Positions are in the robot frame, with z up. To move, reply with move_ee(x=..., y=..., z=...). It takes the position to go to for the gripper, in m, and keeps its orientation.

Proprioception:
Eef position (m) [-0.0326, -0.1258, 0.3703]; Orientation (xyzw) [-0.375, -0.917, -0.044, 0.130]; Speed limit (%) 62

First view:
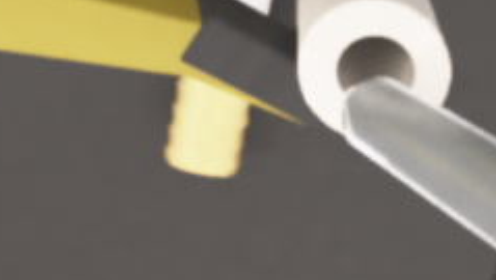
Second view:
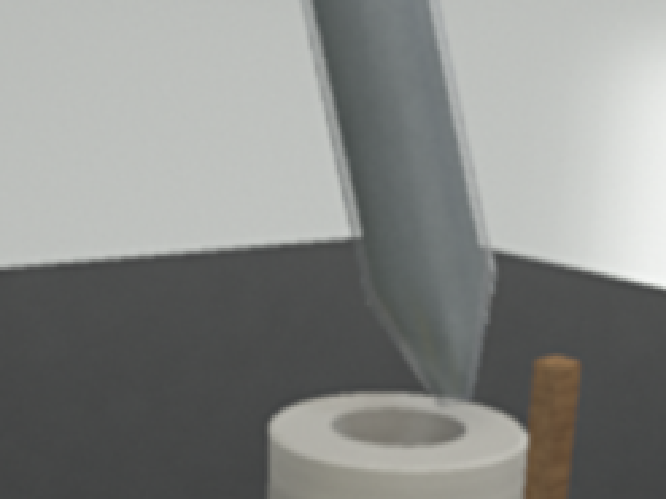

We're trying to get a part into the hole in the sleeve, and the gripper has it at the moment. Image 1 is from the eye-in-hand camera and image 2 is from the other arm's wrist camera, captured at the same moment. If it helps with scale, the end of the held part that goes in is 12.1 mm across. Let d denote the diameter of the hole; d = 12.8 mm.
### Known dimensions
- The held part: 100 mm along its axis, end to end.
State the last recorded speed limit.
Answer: 62%

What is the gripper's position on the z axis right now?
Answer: 0.3703 m
